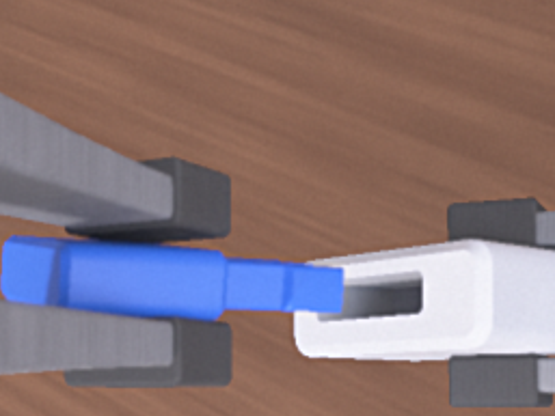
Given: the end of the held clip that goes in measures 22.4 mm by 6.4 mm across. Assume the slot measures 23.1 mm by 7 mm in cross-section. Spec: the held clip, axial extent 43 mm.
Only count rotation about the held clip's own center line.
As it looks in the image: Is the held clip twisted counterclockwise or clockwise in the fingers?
Clockwise
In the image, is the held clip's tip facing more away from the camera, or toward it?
Away
